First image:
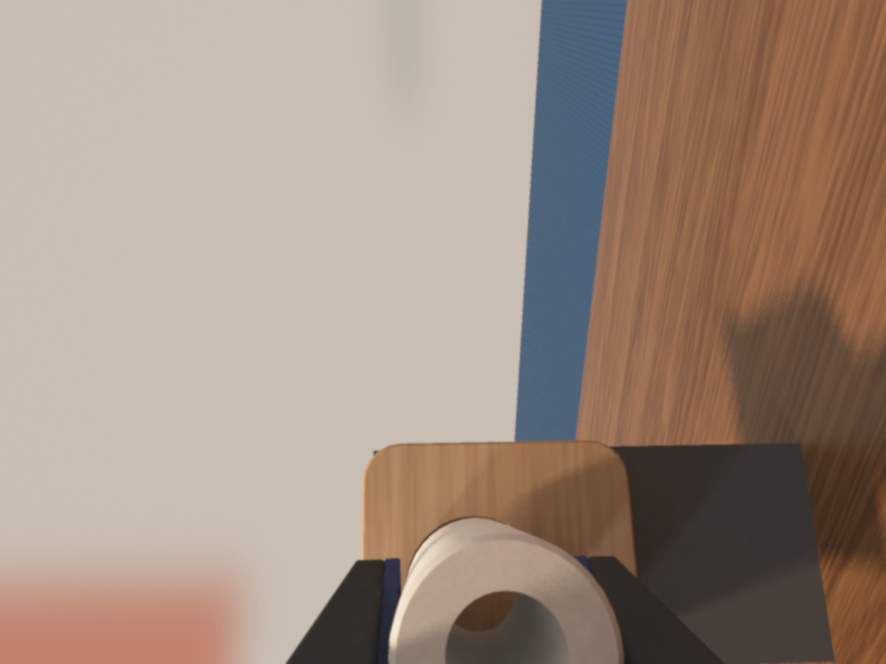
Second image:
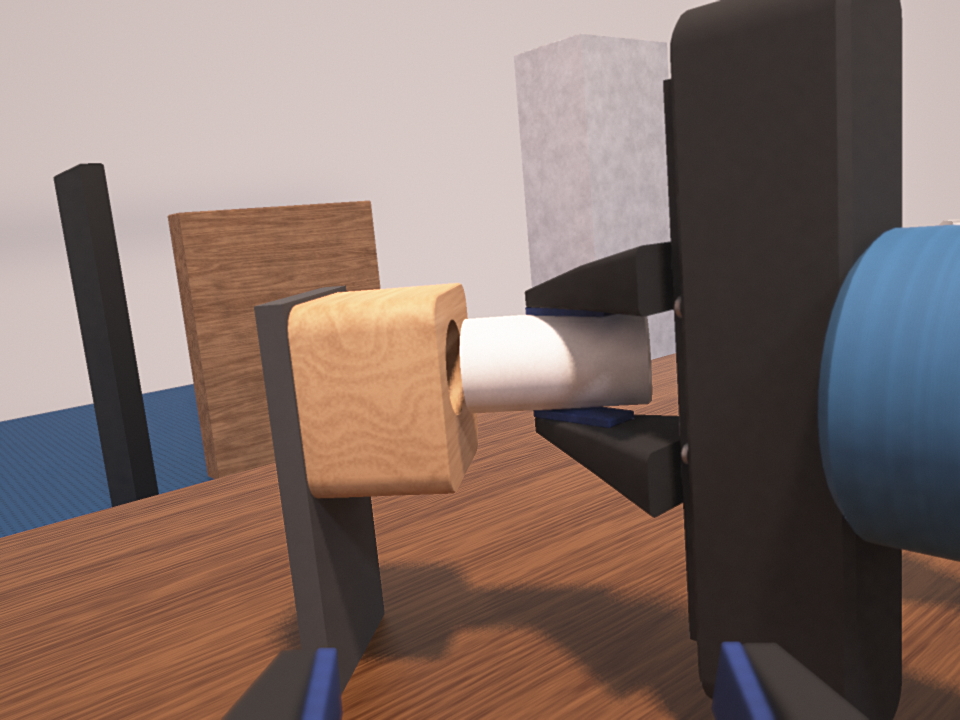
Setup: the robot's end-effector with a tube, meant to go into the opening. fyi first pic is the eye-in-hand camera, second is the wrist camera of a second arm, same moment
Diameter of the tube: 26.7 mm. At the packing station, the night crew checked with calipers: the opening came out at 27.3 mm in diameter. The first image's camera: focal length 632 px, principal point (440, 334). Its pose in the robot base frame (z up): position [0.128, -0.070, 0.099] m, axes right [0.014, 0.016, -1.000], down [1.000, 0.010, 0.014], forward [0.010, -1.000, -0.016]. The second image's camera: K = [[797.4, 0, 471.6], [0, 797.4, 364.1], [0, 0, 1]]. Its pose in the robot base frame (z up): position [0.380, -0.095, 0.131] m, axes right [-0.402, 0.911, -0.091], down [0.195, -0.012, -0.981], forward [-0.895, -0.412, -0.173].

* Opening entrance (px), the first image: (475, 588)
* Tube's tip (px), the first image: (477, 591)
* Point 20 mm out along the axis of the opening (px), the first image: (483, 606)
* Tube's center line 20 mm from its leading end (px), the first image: (485, 610)
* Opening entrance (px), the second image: (455, 367)
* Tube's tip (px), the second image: (469, 366)
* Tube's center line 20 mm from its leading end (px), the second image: (539, 362)
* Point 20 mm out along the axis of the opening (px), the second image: (525, 362)
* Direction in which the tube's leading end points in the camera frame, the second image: [-0.98, 0.06, 0.17]
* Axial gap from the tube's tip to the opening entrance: 3.9 mm
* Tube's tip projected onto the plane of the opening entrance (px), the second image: (455, 367)
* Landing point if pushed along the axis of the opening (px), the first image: (475, 588)
